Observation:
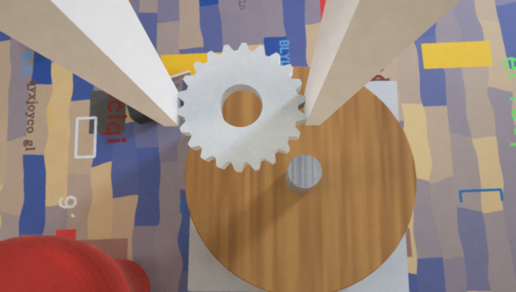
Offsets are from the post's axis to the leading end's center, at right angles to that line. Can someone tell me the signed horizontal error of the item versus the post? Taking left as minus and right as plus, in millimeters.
-22.7 mm

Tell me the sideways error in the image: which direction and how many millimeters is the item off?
Left, 22.7 mm

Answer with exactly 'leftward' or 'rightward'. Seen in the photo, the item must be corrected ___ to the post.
rightward

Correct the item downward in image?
Yes

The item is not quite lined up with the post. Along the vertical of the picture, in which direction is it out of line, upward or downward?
Upward
